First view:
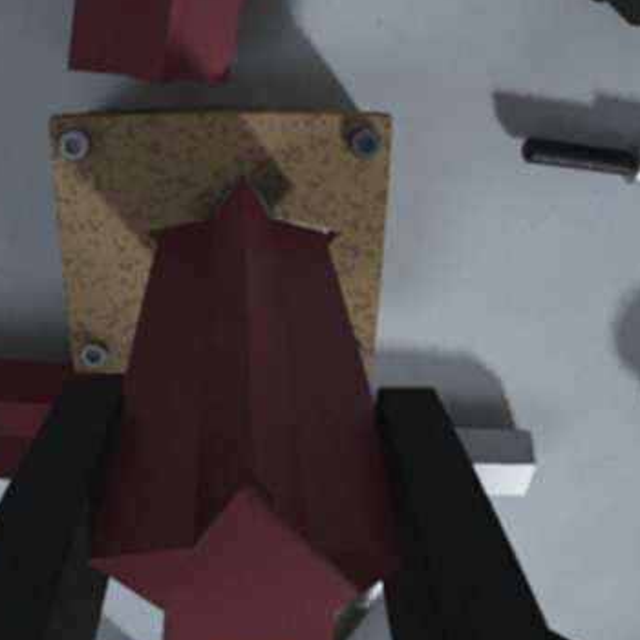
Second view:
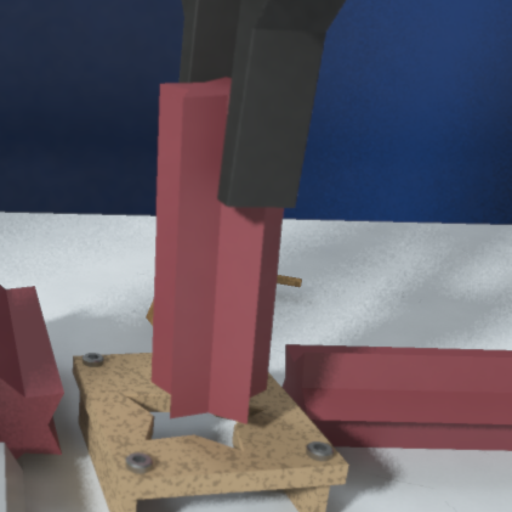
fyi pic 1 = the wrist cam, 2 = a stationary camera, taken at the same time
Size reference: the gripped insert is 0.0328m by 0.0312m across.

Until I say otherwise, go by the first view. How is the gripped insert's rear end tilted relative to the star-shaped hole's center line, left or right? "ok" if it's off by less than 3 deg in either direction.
ok

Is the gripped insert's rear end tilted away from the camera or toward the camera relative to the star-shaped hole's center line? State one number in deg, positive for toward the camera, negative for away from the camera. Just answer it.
-3

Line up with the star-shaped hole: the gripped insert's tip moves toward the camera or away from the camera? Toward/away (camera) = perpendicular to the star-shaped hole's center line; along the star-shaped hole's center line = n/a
Away

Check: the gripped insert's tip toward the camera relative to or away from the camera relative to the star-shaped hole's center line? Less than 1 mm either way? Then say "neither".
Toward
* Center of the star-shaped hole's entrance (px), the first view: (243, 260)
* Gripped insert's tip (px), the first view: (241, 253)
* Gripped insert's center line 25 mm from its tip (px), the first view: (243, 312)
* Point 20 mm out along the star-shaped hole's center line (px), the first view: (241, 300)
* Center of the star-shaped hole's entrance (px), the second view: (194, 412)
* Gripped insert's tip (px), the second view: (208, 395)
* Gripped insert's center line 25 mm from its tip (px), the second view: (213, 314)
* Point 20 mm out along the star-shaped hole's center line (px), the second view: (201, 348)
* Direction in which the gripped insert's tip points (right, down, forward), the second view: [0.01, 0.92, 0.39]
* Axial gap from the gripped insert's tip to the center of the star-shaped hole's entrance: 5 mm
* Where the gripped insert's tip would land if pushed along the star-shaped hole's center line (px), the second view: (206, 411)
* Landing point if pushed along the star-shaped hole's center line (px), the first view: (242, 244)
